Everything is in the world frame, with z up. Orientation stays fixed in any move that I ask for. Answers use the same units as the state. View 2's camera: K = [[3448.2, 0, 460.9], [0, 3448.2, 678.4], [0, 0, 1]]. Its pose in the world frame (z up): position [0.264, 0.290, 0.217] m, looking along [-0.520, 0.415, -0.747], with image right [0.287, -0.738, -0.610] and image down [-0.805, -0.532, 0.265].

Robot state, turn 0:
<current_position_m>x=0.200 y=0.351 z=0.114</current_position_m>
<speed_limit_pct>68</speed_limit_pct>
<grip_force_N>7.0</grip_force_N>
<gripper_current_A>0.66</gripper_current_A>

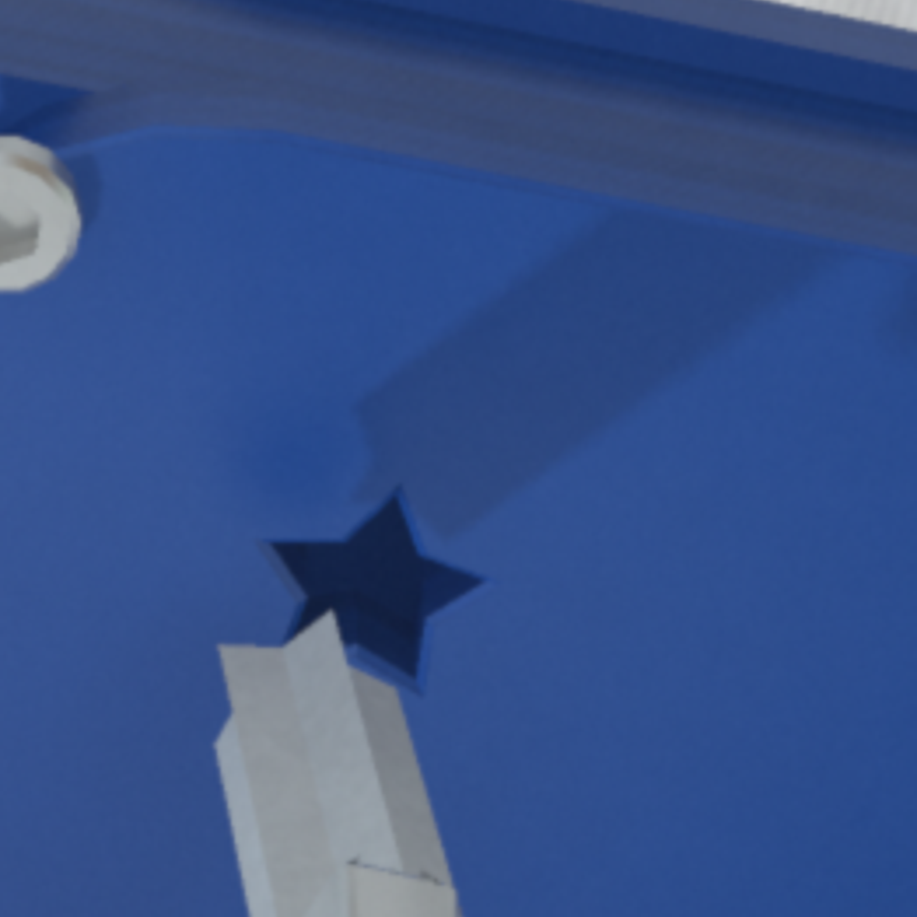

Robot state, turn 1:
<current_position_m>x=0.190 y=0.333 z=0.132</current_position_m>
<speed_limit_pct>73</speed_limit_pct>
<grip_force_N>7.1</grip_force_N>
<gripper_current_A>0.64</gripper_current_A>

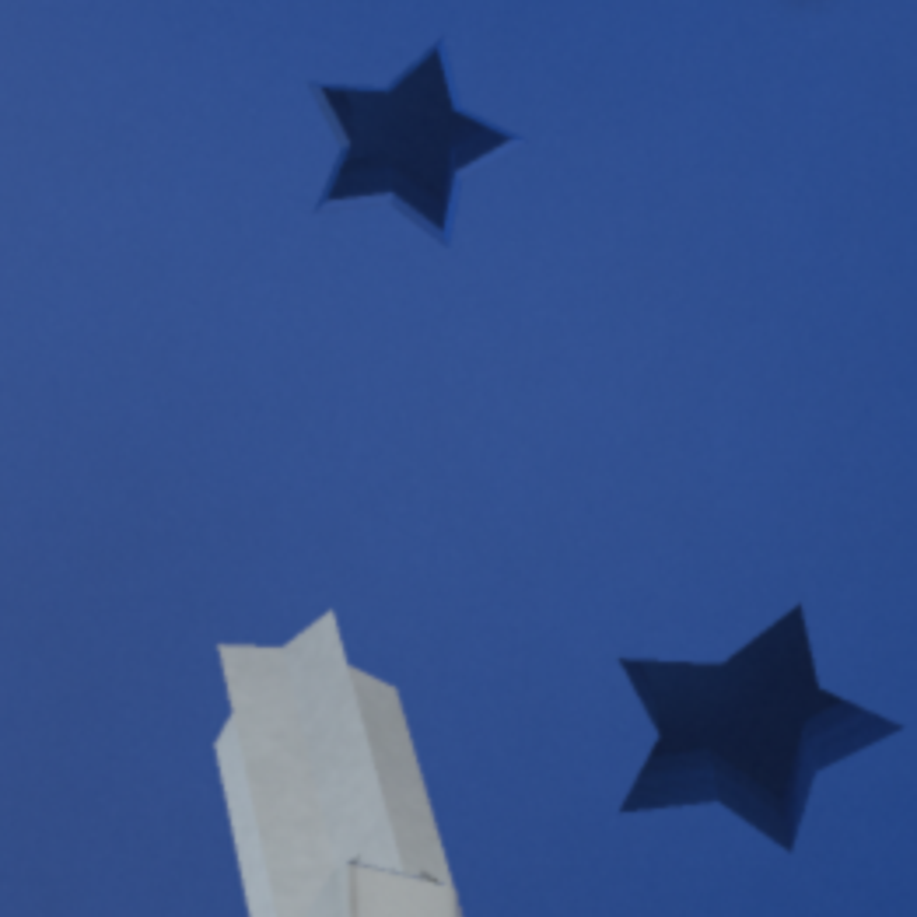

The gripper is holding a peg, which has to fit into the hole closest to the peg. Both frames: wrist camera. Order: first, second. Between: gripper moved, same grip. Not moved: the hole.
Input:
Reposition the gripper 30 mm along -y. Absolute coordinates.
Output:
x=0.190 y=0.303 z=0.132
